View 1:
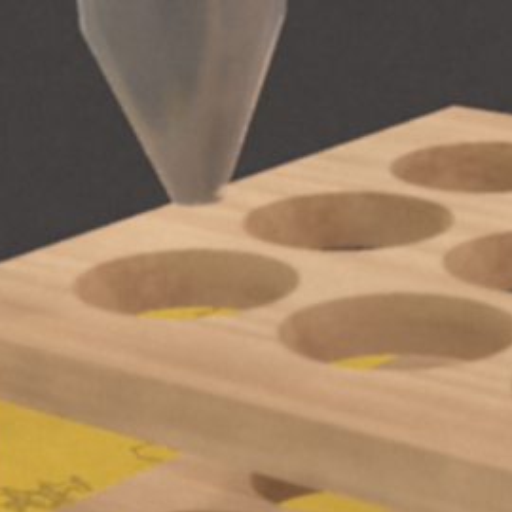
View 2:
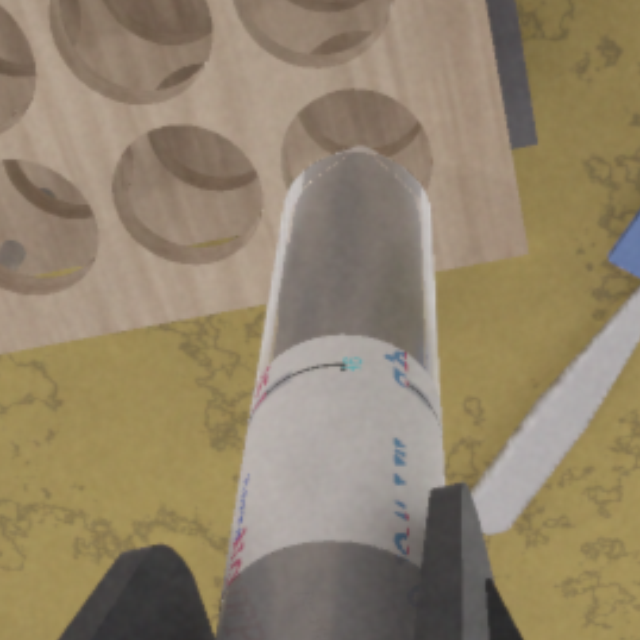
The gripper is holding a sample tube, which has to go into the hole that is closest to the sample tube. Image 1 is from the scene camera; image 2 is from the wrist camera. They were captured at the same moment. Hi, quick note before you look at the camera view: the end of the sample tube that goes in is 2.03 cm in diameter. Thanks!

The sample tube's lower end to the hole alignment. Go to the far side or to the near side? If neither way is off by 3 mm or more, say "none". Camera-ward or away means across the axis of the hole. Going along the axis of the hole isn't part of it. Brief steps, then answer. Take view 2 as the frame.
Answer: View 2: leading end at (360, 162), hole at (356, 163)
View 1: leading end at (198, 200), hole at (186, 281)
Let g be the gap along the axis, d the offset away from view 2's camera, and s the offset to the right in view 2
s ≈ 0.6 mm
In view 2 it looks -0.2 mm out along the axis: 0.37 g + 0.93 d = -0.2
In view 1 it looks 8.1 mm out along the axis: 0.95 g + 0.26 d - 0.15 s = 8.1
Solving: g = 9.7 mm, d = -4.1 mm
=> Far side

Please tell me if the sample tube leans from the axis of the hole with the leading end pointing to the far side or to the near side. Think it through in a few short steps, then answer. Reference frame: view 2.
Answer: If it were straight, the sample tube would be seen about 22° from end-on
It's seen about 25° from end-on
Its rear end leans 25 - 22 = 3° to the far side, so its leading end points to the near side
=> Near side

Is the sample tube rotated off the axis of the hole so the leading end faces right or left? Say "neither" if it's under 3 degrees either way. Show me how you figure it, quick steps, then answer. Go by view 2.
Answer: Leading end at (360, 162)
50 mm back along its center line: (350, 351)
If it were straight, that would be at (347, 326)
The difference has a component of 4.7 px right
At about 8.73 px/mm, that's 4.7 / 8.73 = 0.5 mm
Its rear end leans asin(0.5 / 50) = 1° that way, so its leading end points left
=> neither
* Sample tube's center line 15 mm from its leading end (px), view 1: (186, 52)
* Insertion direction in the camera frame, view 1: [0.03, 0.93, 0.36]
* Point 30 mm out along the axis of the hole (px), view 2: (349, 246)
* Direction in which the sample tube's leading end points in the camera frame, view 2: [-0.01, -0.60, 0.80]
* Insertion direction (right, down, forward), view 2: [-0.01, -0.55, 0.84]
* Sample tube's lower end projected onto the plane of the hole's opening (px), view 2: (362, 138)
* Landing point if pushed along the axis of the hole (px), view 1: (202, 292)

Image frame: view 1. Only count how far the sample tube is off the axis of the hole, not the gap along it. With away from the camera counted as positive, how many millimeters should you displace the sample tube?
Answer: 3.9 mm

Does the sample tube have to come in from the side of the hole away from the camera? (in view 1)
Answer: No
